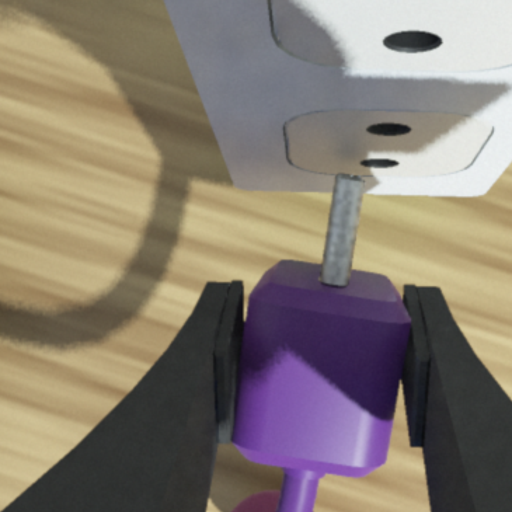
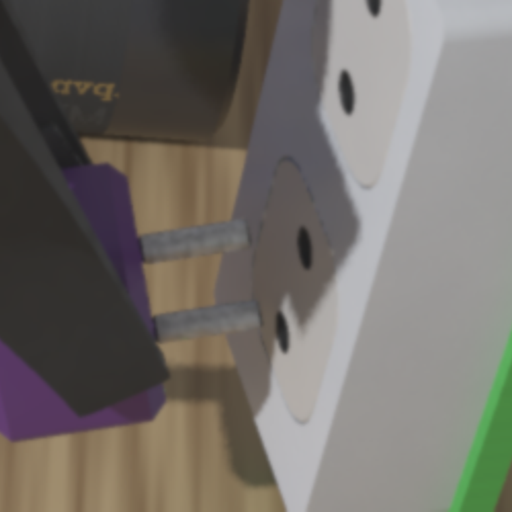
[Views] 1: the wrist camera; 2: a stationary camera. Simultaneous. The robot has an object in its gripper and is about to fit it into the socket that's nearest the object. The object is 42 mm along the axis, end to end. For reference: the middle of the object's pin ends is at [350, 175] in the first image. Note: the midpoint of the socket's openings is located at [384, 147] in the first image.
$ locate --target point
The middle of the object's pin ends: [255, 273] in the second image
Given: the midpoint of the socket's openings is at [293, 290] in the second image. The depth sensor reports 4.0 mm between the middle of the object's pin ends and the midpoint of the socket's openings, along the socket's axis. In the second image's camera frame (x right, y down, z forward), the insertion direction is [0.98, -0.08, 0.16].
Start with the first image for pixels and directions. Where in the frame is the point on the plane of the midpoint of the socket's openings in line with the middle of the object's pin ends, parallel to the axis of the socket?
[350, 149]
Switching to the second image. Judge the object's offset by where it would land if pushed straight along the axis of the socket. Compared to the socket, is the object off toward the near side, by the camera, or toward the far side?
Toward the far side, 4 mm.
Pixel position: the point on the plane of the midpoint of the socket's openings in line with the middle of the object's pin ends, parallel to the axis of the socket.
[281, 270]
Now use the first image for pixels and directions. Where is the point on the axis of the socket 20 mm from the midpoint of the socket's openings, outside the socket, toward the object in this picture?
[381, 279]
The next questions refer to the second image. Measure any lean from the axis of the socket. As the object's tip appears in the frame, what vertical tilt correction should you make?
Tip tilted down
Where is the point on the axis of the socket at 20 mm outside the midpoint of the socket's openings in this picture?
[160, 304]
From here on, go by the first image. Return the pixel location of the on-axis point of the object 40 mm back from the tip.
[310, 426]
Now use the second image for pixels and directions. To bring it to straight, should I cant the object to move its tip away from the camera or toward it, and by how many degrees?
Tip away from the camera, 16°
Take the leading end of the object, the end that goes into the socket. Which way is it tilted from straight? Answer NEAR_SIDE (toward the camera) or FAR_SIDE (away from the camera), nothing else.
NEAR_SIDE
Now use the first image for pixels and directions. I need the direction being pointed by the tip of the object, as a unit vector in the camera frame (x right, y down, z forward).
[0.16, -0.97, -0.20]
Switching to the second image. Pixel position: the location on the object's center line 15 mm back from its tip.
[153, 289]
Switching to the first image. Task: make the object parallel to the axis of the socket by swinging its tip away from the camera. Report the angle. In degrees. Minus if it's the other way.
+14
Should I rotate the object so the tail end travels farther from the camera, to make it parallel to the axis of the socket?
no
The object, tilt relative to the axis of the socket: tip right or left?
right
